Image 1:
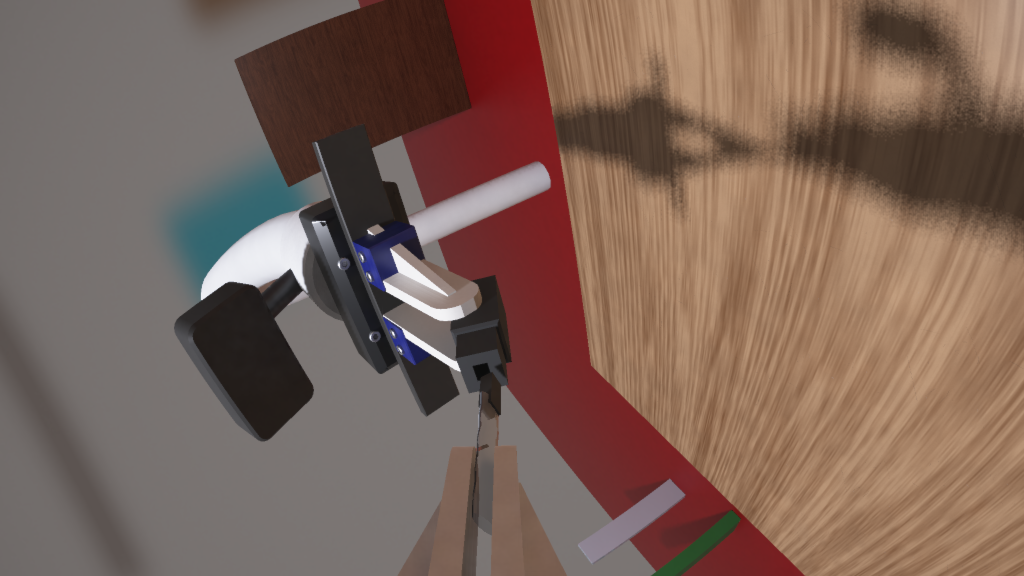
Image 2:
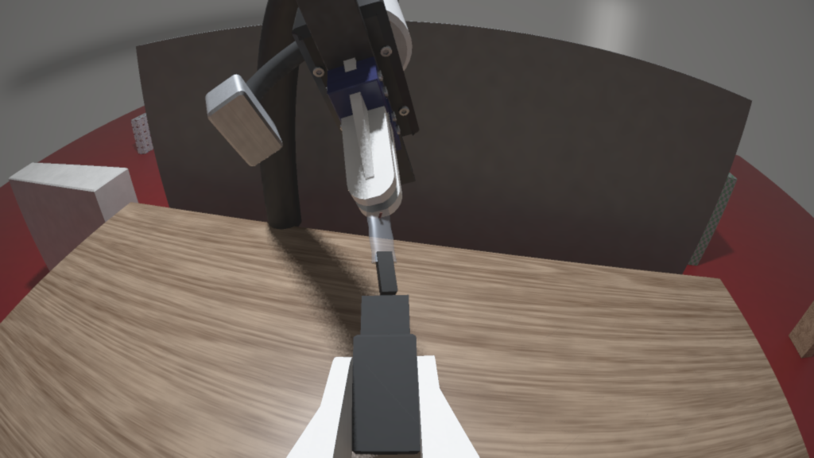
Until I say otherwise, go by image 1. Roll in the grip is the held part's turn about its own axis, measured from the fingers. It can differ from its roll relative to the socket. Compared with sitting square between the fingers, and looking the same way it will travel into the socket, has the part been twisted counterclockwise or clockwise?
counterclockwise
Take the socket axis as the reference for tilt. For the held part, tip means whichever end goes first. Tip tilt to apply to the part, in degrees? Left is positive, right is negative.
+3°
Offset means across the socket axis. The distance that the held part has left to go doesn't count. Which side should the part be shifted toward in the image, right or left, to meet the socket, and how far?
Left, 2.1 mm
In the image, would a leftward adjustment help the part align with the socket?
Yes
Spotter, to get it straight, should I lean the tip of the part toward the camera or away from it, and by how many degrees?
Toward the camera, 7°
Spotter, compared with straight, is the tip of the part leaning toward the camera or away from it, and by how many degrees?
Away from the camera, 7°
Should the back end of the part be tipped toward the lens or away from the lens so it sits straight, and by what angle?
Away from the lens, 7°
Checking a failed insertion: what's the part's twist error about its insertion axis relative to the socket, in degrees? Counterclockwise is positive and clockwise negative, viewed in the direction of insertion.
16°
